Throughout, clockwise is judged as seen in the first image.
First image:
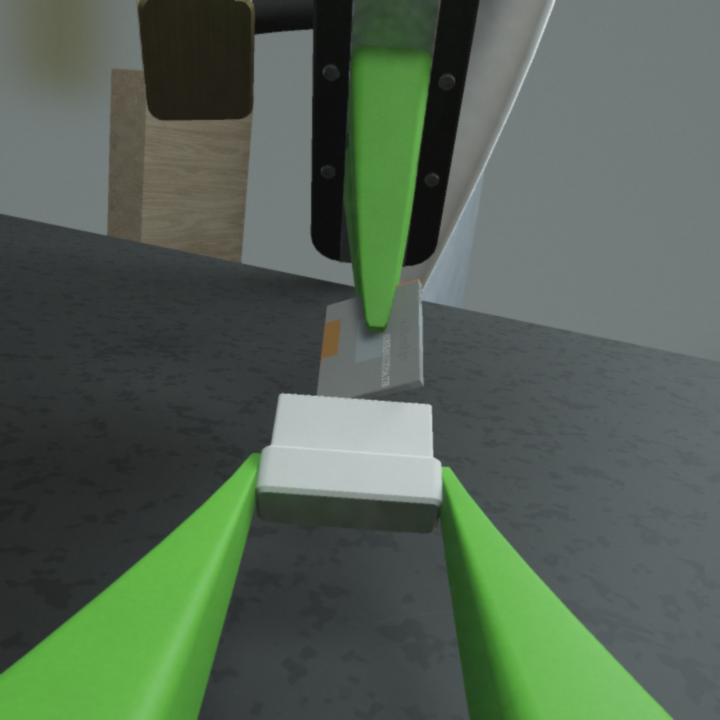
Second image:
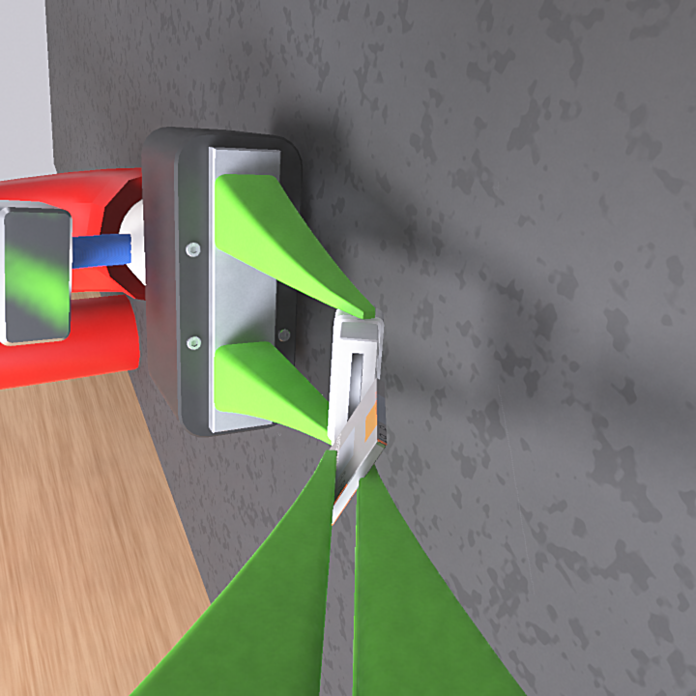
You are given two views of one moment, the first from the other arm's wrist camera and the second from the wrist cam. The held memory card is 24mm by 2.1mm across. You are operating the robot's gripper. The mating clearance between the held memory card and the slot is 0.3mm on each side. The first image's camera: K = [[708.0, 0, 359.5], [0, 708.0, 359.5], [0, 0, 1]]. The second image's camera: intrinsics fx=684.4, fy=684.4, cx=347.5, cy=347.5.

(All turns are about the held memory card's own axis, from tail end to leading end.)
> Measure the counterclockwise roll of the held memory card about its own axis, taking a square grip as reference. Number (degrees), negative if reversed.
+27
